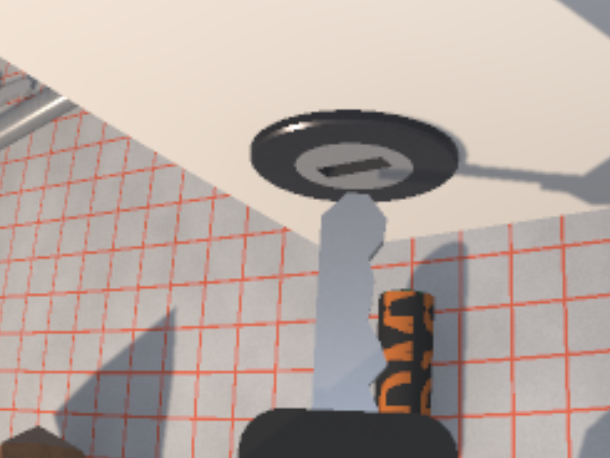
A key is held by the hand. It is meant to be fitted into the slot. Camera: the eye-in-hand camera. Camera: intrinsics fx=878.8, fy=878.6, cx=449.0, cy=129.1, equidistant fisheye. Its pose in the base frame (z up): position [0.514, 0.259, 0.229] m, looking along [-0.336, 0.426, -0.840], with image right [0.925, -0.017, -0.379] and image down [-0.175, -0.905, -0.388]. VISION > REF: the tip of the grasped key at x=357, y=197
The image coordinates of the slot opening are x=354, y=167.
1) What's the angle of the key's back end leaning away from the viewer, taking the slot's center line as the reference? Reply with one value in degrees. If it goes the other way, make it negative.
-0.7
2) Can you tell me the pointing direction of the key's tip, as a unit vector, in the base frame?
[0.01, 1.00, -0.02]
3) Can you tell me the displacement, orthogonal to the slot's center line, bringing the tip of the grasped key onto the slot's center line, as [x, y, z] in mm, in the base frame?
[-0.2, 0.0, 0.7]
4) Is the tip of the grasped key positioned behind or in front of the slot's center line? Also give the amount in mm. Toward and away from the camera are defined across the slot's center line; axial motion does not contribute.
0.6 mm behind
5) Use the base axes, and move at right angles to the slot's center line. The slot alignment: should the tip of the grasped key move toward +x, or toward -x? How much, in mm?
0.2 mm -x
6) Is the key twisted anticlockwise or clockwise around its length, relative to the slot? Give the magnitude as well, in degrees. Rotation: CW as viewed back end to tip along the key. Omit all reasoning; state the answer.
28.5° clockwise
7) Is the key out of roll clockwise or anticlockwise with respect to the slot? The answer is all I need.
clockwise
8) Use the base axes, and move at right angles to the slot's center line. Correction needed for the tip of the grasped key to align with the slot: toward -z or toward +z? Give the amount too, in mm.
0.7 mm +z
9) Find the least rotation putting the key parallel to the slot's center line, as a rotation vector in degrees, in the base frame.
[1, 0, 1]
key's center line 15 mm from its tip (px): x=352, y=319
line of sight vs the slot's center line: 67.3°
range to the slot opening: 10.6 cm
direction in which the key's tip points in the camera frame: [0.00, -0.90, 0.44]
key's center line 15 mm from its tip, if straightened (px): x=355, y=319
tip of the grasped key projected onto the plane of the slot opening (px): x=358, y=169
